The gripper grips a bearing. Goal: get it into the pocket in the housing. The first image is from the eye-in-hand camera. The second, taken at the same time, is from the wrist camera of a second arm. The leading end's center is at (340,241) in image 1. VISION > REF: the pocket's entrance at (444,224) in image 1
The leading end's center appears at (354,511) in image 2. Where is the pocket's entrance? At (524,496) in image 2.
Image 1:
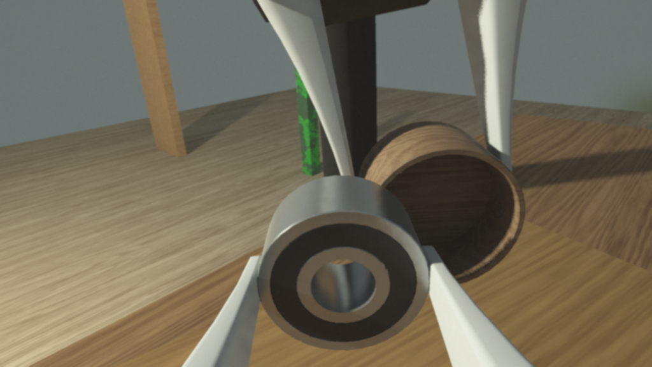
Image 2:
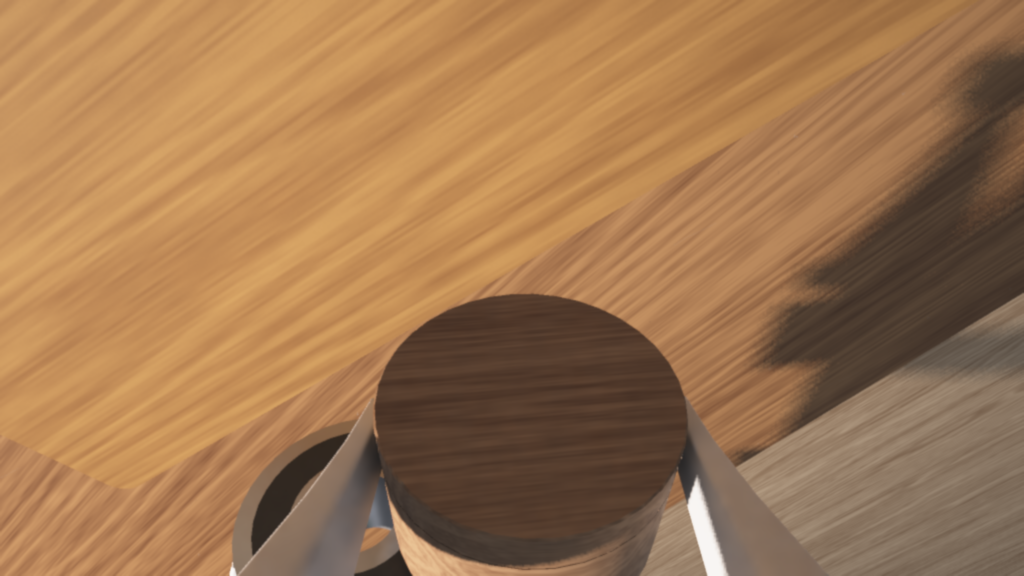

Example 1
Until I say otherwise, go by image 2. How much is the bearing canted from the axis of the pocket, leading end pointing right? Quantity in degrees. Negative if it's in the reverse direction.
0
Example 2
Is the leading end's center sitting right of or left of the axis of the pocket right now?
left
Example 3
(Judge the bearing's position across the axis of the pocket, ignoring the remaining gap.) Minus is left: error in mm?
-33.6 mm
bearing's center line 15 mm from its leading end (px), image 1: (342,270)
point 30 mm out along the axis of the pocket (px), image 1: (478,283)
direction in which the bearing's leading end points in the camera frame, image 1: [0.00, -0.40, 0.92]
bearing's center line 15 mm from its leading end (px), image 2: (365,548)
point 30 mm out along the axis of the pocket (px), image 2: (521,568)
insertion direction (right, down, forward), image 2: [0.01, -0.77, -0.64]
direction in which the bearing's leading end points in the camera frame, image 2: [0.01, -0.77, -0.64]
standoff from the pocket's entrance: 2.9 mm
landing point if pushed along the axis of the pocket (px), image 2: (352,503)
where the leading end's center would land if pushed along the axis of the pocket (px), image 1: (340,237)
